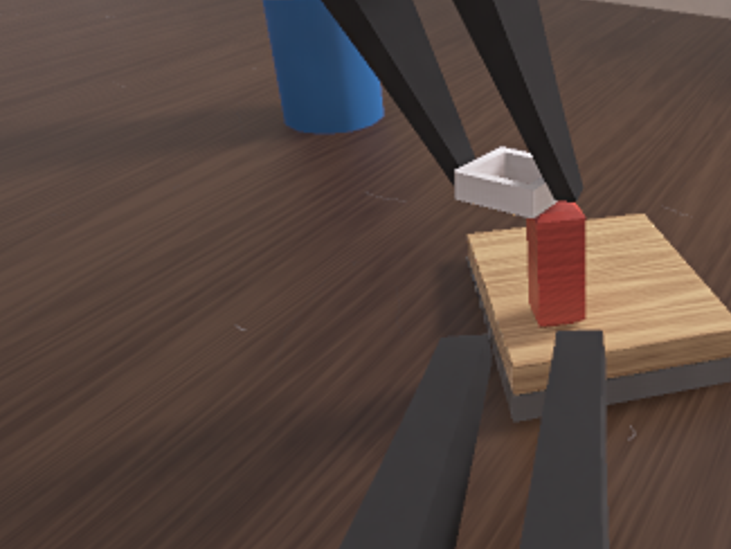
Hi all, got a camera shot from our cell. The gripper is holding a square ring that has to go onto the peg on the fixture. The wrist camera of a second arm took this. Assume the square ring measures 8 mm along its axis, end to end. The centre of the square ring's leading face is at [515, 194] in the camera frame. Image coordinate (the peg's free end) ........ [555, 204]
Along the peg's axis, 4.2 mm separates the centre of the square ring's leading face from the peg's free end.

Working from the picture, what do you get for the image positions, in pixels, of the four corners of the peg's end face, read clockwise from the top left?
[533, 199], [567, 195], [577, 209], [541, 213]
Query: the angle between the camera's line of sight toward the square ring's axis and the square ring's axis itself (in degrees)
68
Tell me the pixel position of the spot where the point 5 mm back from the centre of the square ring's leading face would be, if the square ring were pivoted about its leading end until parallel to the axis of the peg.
[515, 178]
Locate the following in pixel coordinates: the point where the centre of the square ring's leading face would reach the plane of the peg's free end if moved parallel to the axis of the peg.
[516, 208]
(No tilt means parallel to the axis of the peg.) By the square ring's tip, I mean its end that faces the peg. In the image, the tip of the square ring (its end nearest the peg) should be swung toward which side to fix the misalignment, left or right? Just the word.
right
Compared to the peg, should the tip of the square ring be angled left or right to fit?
Right.
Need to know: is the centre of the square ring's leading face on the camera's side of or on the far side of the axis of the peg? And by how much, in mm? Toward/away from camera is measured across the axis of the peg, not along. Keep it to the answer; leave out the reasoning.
2 mm to the camera's side
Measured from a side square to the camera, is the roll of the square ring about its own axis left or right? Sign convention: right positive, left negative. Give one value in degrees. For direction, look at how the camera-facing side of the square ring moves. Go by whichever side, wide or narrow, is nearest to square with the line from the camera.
-30
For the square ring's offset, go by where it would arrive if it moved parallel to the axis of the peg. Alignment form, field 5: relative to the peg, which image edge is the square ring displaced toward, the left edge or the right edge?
Left edge
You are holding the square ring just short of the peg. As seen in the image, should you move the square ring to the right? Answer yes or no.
Yes
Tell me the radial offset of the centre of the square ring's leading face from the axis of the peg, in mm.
11
